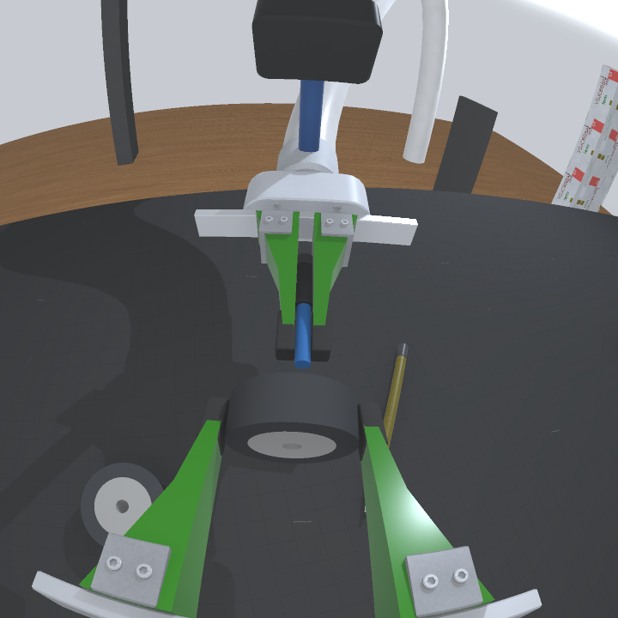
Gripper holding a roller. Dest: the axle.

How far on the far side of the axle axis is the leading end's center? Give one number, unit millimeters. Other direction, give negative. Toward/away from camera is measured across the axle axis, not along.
-3.4
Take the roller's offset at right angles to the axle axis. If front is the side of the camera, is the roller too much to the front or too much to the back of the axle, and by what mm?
Too much to the front, 3.4 mm.
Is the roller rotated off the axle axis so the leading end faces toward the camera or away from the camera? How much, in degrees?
0°
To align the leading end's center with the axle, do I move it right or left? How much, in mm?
right, 3.2 mm
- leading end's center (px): (293, 402)
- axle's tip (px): (302, 364)
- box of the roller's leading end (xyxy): [230, 370, 356, 424]
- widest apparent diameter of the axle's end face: 16 px
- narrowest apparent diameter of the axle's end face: 8 px
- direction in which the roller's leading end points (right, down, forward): [0.02, -0.76, 0.65]
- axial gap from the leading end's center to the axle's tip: 19.2 mm
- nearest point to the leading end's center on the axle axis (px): (301, 406)
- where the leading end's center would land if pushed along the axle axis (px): (295, 360)
